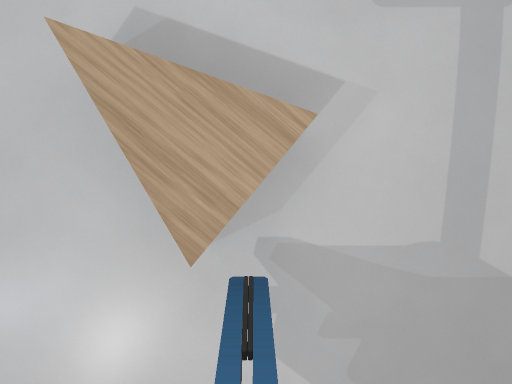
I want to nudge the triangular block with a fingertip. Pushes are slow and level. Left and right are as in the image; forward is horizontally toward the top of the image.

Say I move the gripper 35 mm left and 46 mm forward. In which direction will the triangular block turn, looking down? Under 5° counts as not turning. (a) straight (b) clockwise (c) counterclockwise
b

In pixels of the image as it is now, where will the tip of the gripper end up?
(154, 158)

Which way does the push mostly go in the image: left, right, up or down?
up

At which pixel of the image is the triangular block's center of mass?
(195, 140)

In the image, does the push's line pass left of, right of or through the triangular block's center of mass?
Left of it
